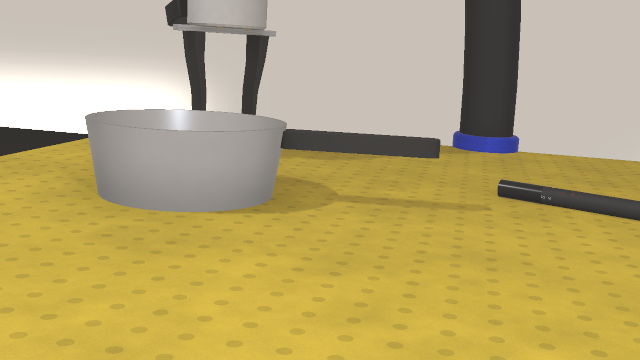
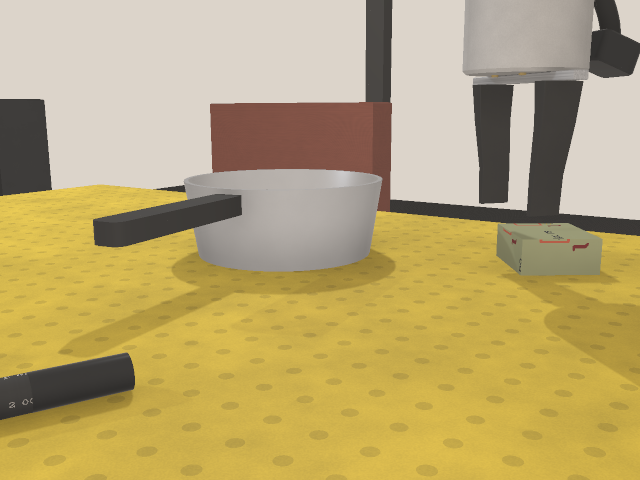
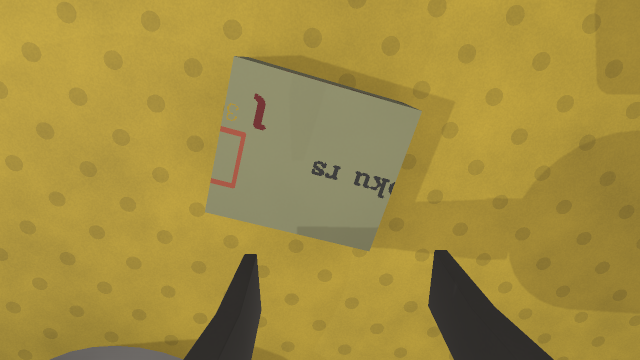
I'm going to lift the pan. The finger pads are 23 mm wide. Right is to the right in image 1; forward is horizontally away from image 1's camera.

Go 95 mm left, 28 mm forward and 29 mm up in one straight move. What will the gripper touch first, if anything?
Nothing
